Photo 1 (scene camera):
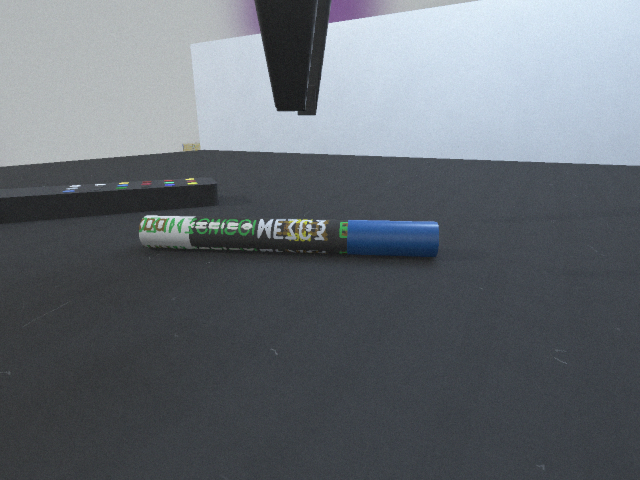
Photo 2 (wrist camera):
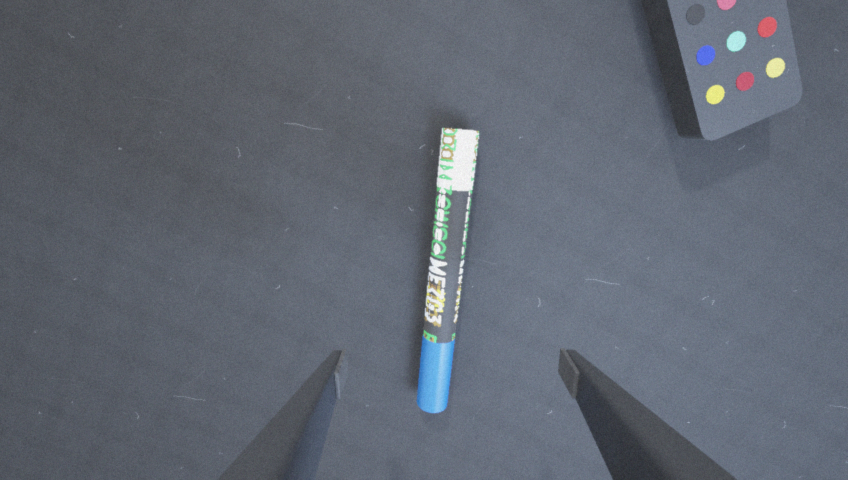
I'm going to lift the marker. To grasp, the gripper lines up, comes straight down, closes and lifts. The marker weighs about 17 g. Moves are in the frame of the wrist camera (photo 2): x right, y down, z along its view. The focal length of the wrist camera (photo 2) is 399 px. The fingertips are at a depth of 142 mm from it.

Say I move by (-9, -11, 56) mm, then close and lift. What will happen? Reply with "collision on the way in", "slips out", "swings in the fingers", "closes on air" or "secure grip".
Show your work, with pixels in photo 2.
Open fingertips: (351, 303) and (502, 302)
Their height above the table: 6 mm
Way in: clear.
The fingers overlap it by 10 mm from their tips.
Width at the pads: 17 mm
Once gripped, the pads press on it about 5° from head-on.
Weight: about 17 g
Center of mass: (444, 280), 13 mm horizontally from the middle of where it's gripped
The pads can hold that.
Answer: secure grip

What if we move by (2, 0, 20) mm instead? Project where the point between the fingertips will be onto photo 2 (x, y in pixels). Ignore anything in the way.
(454, 345)

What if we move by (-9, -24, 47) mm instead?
(426, 278)

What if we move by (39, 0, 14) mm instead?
(551, 349)

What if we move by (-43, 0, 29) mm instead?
(347, 339)

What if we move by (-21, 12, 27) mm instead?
(398, 370)

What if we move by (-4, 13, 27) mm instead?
(438, 370)

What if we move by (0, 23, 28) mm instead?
(448, 393)
